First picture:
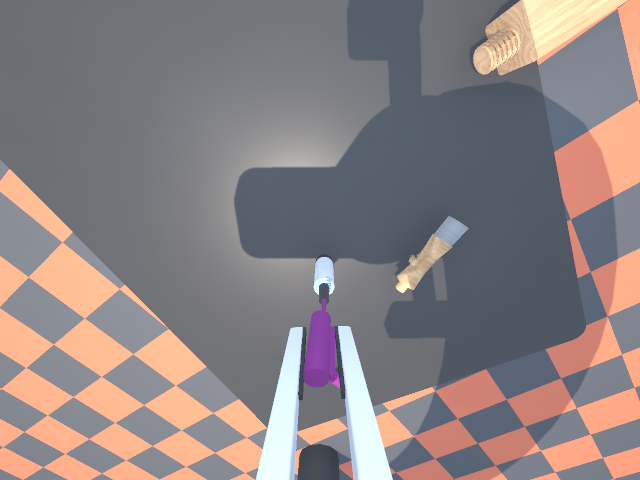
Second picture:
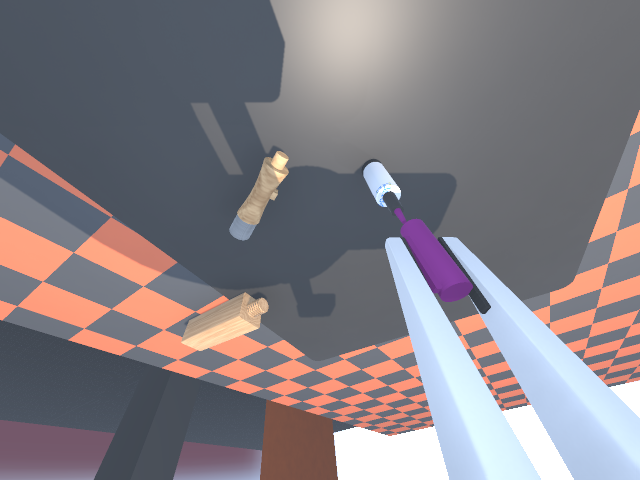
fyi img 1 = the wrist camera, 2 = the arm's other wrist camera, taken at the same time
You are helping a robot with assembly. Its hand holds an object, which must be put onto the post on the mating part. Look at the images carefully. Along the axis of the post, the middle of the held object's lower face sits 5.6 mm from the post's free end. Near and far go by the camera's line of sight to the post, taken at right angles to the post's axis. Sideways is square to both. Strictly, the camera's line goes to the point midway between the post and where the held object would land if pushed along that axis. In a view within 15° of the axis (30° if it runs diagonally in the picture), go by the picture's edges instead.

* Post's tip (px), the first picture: (323, 310)
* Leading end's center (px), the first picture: (321, 317)
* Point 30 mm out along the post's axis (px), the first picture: (323, 352)
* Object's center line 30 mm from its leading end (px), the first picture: (317, 362)
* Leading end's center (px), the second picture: (411, 228)
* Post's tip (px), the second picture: (404, 222)
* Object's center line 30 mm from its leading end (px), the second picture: (445, 275)
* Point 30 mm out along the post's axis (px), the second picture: (431, 266)
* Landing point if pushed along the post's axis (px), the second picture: (407, 221)
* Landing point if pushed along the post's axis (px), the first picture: (321, 311)
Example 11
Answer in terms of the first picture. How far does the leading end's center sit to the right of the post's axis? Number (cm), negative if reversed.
-0.16
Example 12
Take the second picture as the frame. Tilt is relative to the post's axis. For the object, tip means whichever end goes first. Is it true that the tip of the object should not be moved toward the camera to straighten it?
Yes
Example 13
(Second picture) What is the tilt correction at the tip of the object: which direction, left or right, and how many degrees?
Right, 2°
